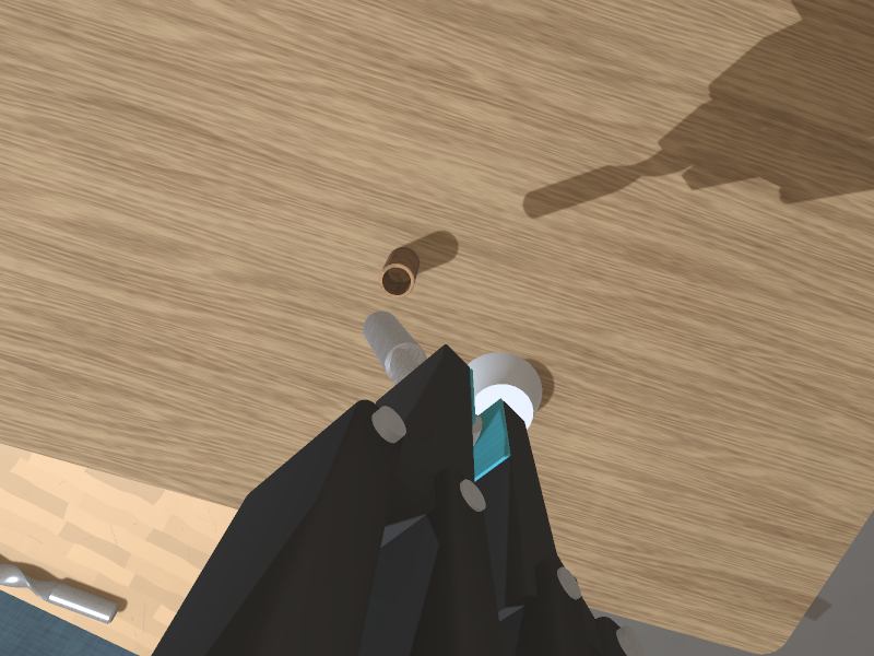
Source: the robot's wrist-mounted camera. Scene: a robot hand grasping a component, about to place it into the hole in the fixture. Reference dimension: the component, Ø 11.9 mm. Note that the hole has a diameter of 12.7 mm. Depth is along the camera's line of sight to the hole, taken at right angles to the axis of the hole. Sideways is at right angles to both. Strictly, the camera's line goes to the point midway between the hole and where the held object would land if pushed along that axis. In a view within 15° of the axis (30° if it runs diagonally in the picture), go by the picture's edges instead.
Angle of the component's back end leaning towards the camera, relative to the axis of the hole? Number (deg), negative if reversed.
10.0
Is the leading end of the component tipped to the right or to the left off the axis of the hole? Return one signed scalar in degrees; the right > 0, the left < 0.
-15.2
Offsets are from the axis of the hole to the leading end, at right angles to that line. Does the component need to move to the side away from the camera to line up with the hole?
Yes
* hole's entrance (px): (396, 281)
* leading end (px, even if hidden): (380, 327)
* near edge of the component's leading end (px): (384, 314)
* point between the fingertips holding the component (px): (450, 412)
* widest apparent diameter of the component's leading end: 29 px
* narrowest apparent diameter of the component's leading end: 27 px
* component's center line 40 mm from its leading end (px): (407, 366)
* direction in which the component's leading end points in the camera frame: [-0.27, -0.26, 0.93]
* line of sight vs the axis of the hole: 15.9°
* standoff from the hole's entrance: 70 mm
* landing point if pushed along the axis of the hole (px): (399, 275)
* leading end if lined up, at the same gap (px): (376, 335)
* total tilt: 18.1°
